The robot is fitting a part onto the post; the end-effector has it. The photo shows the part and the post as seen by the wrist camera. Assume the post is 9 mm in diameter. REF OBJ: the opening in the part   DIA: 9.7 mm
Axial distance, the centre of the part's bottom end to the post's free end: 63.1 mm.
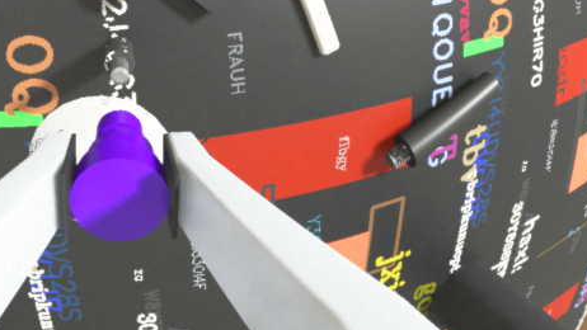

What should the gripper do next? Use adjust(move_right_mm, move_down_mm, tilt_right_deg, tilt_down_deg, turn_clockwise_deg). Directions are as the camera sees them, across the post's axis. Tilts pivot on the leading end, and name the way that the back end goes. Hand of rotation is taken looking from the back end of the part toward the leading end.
adjust(0.2, -5.1, 0, -2, 0)
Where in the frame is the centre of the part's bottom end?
[119, 130]
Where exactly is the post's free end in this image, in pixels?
[119, 77]
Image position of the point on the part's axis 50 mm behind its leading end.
[119, 200]
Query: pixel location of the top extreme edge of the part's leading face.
[119, 109]
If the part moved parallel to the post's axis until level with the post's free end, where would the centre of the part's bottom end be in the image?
[119, 86]
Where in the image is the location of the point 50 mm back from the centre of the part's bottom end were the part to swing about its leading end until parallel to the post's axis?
[119, 195]
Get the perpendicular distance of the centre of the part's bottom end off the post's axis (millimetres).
5.1 mm
